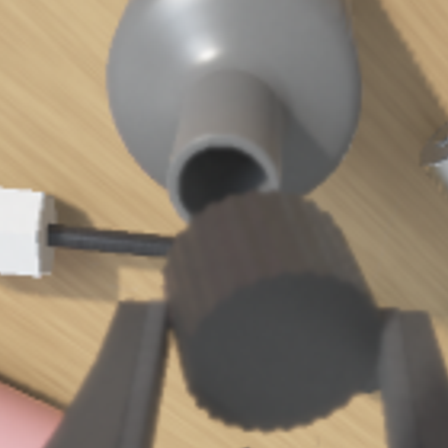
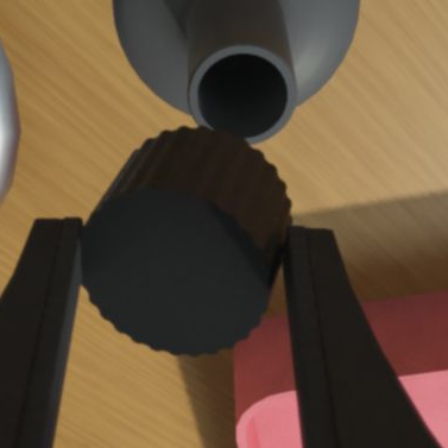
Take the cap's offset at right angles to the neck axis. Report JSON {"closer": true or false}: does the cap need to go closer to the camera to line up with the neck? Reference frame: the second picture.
{"closer": true}
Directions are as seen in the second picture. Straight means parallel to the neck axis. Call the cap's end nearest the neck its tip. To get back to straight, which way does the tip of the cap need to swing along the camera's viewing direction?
Toward the camera
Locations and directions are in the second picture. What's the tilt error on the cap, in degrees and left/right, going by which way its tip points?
13° right
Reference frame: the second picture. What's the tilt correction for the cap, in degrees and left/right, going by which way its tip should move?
13° left
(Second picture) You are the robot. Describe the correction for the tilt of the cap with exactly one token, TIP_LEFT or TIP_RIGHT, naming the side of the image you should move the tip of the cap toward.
TIP_LEFT
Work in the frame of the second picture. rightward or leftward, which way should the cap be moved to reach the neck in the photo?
rightward
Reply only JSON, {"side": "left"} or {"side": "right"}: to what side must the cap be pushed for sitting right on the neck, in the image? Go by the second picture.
{"side": "right"}
